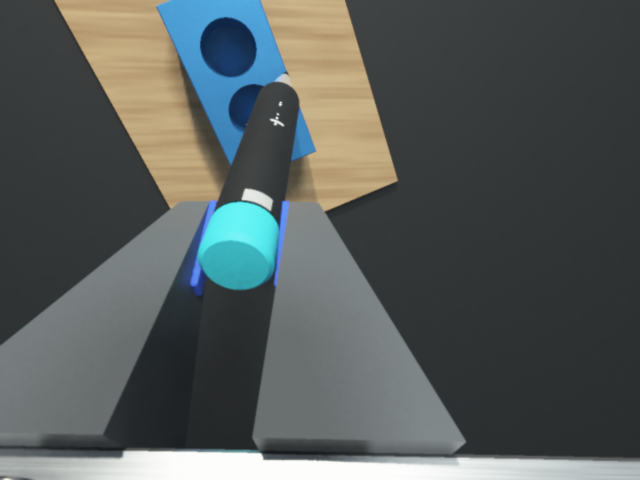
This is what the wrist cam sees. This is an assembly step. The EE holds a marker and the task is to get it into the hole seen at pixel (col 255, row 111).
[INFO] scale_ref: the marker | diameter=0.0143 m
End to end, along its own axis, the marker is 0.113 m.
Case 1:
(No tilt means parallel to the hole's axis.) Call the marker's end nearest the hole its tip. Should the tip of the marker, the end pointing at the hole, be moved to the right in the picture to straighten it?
No

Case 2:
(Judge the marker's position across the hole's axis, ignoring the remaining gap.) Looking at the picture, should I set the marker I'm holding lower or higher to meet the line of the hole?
lower

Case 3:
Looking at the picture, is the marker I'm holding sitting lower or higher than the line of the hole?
higher

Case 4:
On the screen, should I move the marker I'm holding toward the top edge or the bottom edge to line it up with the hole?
bottom

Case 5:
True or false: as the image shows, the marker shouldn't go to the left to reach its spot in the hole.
False

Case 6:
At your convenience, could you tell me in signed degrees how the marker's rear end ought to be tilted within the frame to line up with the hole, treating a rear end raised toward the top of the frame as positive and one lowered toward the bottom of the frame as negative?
+17°

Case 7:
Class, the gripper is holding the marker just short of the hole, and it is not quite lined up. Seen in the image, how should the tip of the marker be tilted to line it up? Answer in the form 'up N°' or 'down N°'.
down 17°
